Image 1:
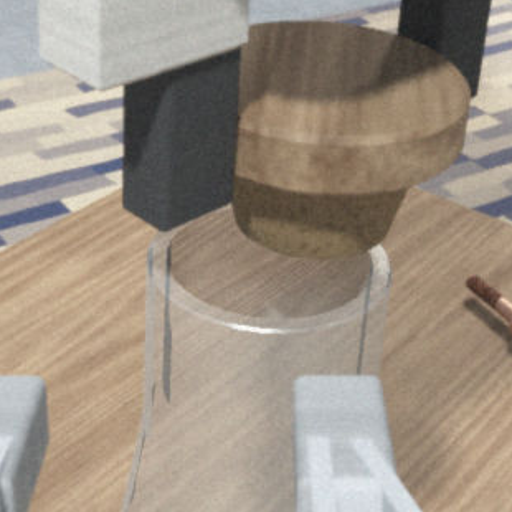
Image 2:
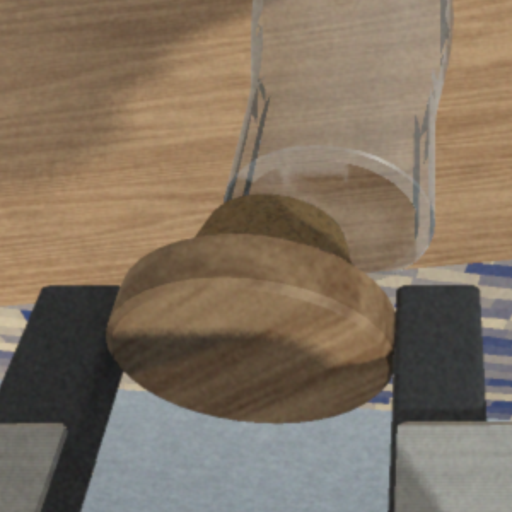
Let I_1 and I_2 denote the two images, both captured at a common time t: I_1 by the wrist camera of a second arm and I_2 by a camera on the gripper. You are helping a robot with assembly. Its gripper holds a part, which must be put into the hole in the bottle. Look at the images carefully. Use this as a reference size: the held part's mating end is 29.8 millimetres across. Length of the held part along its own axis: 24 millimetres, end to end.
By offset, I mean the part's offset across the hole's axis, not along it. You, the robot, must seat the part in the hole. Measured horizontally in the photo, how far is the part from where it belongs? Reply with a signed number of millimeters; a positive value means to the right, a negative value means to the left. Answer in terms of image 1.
+5.8 mm

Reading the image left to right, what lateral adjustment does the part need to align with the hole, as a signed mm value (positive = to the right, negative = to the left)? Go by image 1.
-5.8 mm

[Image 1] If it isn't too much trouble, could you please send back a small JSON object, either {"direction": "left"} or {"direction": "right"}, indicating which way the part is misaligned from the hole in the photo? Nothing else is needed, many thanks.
{"direction": "right"}

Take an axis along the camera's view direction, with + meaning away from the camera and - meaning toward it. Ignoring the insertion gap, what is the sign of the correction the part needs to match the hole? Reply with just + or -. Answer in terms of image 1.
-

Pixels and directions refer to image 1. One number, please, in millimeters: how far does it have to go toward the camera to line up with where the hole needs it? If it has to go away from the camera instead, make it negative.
+6.6 mm
